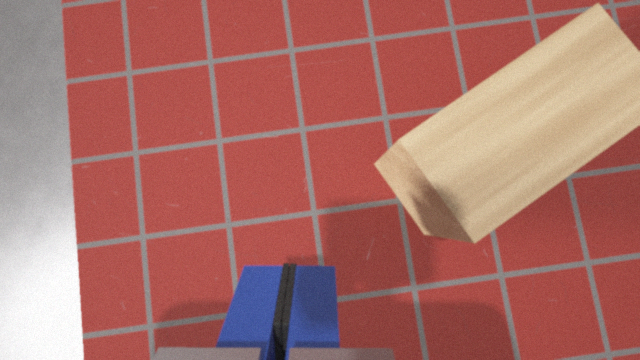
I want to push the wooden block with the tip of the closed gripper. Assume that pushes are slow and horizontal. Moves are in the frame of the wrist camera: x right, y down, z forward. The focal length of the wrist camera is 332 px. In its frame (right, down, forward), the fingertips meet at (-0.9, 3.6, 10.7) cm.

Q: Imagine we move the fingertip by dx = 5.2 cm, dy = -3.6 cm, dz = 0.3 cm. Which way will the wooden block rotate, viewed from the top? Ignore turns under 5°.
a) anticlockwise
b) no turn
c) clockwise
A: b
